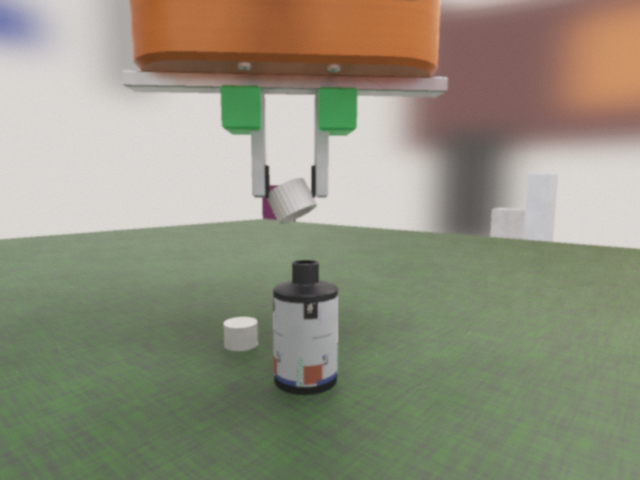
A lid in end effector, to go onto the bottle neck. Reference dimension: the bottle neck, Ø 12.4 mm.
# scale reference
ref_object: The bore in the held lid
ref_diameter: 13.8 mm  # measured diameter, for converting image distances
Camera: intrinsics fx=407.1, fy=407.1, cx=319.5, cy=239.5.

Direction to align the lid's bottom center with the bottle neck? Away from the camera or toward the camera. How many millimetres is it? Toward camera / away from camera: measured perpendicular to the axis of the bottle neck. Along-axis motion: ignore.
Can't tell exactly from this view: somewhere between 5.0 mm toward and 6.0 mm away. A closer look or another angle would help.
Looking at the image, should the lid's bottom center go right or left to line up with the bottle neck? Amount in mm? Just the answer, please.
right, 3.1 mm
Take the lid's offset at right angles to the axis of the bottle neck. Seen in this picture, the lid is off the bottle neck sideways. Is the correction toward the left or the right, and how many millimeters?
Toward the right, 3.1 mm
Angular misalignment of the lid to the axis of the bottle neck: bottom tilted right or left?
right
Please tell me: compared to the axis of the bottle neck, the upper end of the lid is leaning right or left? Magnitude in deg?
left, 26°
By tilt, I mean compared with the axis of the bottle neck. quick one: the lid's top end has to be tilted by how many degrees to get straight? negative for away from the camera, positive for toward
+15°
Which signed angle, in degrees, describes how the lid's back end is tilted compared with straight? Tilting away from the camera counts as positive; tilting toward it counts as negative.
+15°
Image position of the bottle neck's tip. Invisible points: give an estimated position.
(305, 262)
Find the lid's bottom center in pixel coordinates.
(298, 214)
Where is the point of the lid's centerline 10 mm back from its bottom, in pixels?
(288, 194)
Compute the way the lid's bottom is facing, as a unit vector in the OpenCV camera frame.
[0.44, 0.89, -0.10]
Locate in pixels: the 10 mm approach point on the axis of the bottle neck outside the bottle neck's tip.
(305, 240)
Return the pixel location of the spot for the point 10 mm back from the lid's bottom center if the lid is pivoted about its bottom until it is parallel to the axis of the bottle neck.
(298, 191)
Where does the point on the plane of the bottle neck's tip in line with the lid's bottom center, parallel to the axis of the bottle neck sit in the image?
(298, 262)
